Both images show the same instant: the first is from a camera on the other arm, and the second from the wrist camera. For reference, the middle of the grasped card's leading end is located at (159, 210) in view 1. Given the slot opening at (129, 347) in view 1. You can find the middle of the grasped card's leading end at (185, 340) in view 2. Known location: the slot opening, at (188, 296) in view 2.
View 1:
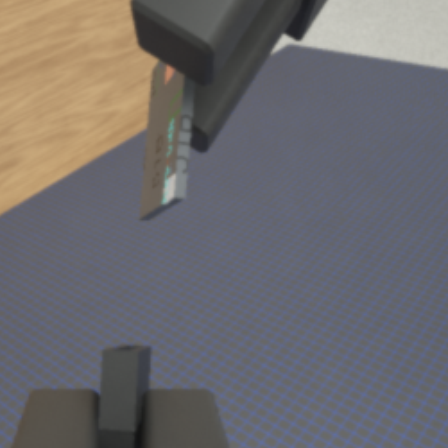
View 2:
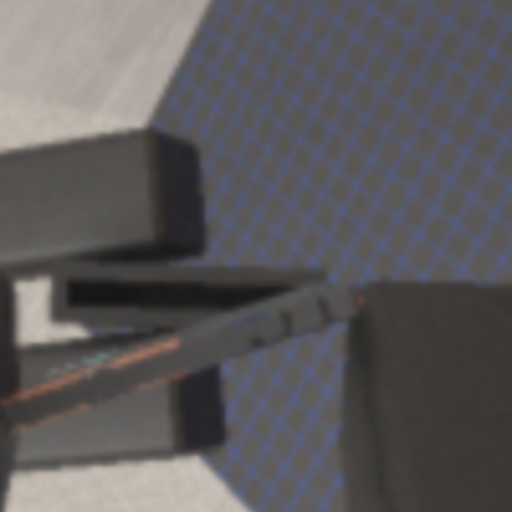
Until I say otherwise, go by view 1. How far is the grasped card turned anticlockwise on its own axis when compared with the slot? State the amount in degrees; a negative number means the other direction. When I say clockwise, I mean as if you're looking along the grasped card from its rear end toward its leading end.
20

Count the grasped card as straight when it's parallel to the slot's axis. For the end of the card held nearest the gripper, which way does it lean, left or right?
right

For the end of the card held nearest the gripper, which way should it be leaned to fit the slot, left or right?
left

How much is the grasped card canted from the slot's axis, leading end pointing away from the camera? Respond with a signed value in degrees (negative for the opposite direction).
0

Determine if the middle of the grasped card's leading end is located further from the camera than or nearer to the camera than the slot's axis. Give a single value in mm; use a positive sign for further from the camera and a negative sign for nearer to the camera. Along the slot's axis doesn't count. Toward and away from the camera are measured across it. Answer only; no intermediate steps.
-0.5

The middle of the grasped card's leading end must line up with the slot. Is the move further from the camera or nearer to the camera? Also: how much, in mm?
further, 0.5 mm

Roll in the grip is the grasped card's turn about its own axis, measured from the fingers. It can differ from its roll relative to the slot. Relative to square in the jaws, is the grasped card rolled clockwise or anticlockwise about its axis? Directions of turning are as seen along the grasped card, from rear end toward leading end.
anticlockwise

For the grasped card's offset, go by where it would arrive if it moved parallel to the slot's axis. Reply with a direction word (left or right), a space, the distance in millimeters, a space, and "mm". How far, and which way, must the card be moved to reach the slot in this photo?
left 4.5 mm
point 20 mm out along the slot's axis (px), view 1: (135, 246)
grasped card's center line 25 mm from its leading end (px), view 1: (170, 81)
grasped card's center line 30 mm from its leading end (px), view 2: (182, 356)
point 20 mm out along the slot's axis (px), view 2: (188, 289)
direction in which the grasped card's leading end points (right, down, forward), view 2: [-0.01, 0.08, 1.00]
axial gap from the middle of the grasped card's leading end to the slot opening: 27.1 mm
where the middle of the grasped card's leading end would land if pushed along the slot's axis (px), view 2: (186, 340)
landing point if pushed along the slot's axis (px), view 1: (152, 349)

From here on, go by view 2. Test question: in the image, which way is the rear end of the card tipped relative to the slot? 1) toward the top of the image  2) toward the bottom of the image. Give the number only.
2
